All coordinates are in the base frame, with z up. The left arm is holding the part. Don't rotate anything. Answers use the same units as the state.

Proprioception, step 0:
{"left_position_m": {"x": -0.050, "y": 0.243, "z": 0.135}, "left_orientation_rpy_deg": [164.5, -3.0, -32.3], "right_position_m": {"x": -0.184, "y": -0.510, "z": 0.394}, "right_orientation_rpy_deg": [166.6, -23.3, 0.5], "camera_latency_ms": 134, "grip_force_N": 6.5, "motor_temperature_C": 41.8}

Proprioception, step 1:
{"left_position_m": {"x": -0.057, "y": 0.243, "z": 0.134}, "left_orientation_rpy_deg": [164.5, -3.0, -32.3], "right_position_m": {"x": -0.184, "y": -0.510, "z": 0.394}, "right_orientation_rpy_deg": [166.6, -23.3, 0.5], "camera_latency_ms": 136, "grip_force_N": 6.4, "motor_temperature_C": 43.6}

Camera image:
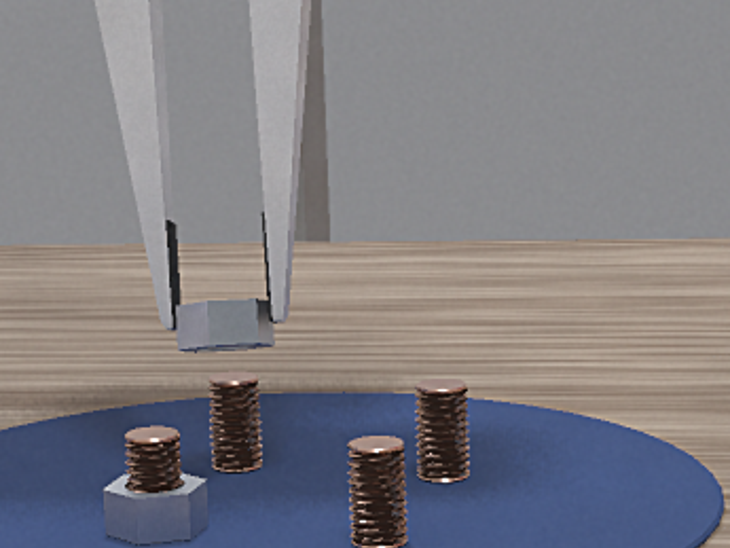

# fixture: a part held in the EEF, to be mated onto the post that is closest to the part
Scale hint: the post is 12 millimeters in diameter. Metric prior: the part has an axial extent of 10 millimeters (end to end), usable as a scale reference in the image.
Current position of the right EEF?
{"x": -0.184, "y": -0.510, "z": 0.394}
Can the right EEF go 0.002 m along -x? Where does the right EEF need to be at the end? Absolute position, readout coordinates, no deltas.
{"x": -0.186, "y": -0.510, "z": 0.394}
